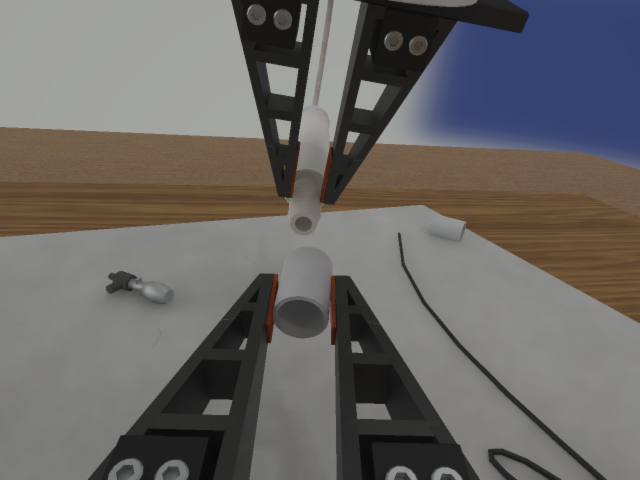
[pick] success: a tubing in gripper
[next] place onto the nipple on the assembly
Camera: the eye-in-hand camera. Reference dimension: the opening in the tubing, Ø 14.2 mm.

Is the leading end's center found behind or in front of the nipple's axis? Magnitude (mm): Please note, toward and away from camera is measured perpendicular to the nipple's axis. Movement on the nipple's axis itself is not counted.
0.4 mm behind

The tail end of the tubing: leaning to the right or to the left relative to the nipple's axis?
left

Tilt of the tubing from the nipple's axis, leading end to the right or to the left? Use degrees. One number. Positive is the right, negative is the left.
3
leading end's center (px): (308, 266)
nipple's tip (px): (303, 224)
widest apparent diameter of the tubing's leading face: 48 px
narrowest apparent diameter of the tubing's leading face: 39 px
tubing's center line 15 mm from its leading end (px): (304, 294)
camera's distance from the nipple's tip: 17.2 cm
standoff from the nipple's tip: 27.6 mm
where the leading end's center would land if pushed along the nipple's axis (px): (311, 225)
